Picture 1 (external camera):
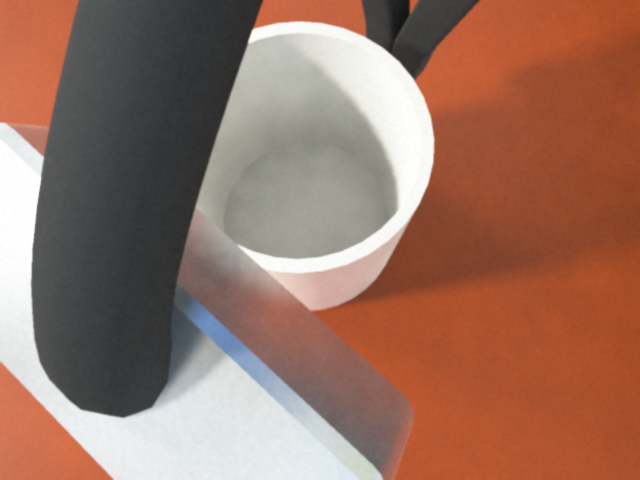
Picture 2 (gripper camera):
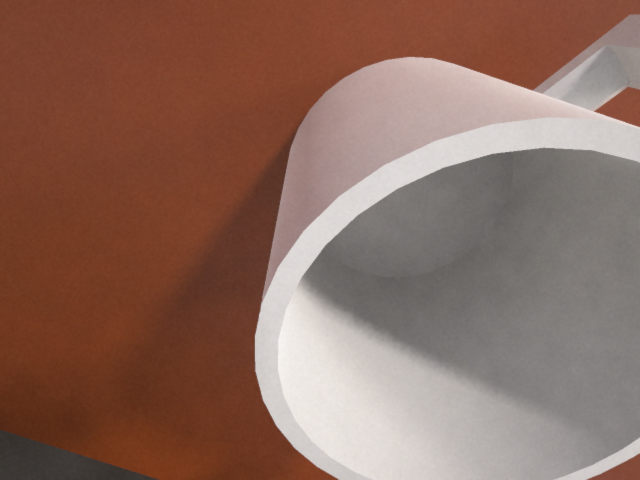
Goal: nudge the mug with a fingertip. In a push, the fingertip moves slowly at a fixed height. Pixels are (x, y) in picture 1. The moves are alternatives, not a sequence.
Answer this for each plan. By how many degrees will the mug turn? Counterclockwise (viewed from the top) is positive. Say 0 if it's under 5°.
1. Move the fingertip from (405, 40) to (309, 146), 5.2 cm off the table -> 0
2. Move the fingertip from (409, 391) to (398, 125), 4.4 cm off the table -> 52
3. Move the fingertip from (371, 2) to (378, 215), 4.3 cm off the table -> -40
